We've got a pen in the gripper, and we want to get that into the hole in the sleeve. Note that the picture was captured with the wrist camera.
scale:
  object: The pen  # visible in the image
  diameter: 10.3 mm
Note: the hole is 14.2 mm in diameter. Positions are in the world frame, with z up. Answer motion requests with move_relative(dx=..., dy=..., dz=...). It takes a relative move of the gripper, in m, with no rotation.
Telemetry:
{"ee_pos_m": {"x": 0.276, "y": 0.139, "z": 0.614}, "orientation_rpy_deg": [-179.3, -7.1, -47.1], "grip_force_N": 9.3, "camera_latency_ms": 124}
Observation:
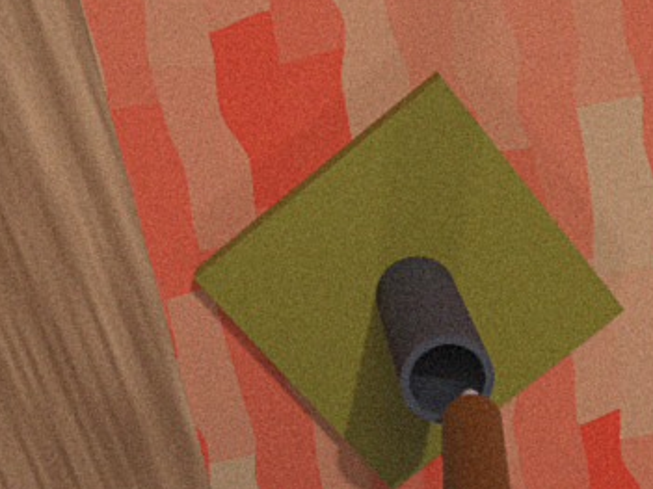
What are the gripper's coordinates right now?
{"x": 0.276, "y": 0.139, "z": 0.614}
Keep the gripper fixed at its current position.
move_relative(dx=0.000, dy=0.000, dz=0.000)
